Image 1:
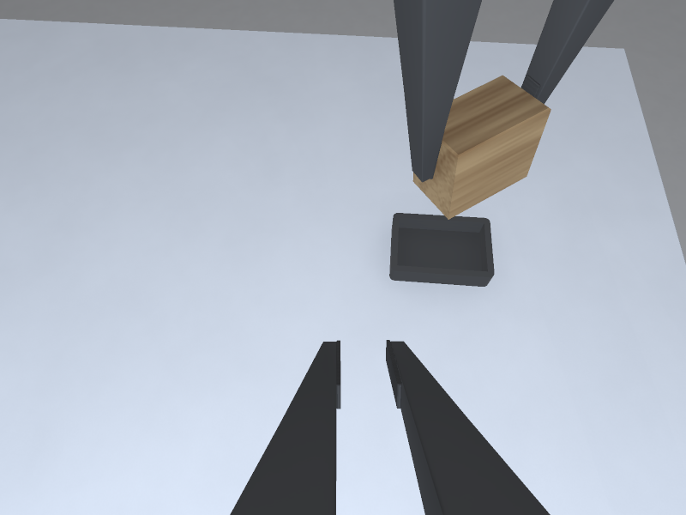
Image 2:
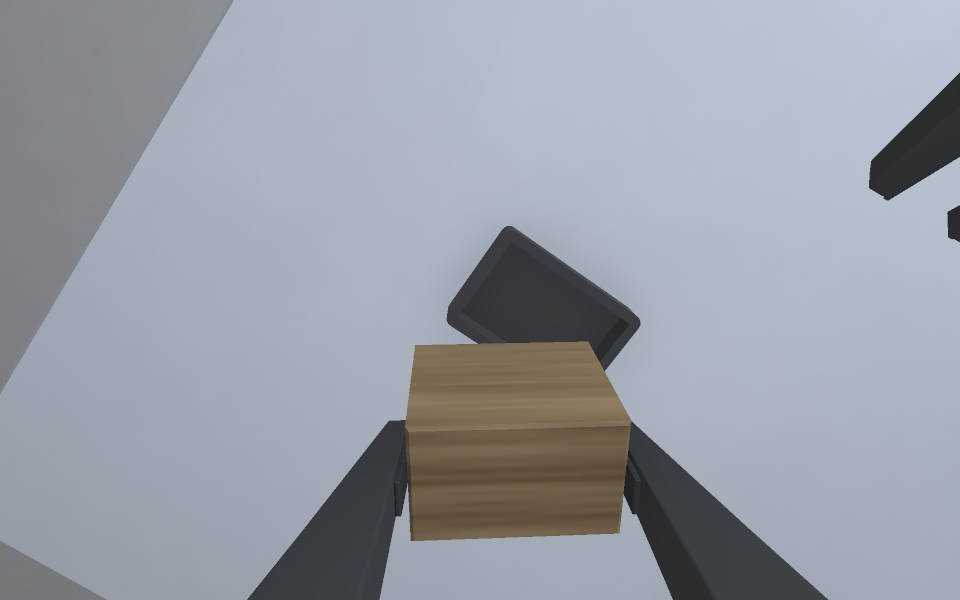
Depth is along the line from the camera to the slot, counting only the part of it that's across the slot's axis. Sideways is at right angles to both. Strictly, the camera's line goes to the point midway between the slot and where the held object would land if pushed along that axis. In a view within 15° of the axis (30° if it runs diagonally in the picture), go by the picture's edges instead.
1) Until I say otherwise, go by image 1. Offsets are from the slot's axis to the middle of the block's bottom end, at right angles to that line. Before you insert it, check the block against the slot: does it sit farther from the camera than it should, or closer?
Farther
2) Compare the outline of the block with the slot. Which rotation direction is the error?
Counterclockwise
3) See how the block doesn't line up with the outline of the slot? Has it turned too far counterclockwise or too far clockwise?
counterclockwise
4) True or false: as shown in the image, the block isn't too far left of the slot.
True
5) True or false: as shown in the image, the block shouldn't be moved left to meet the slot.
False
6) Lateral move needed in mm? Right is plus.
-2.6 mm
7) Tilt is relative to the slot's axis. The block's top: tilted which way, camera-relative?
Away from the camera.
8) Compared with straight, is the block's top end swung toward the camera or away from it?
The top end is swung away from the camera.
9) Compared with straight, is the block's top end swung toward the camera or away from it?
The top end is swung away from the camera.
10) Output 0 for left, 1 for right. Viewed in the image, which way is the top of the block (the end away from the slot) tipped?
0
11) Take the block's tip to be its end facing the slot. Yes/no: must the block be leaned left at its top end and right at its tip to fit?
no
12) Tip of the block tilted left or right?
Right
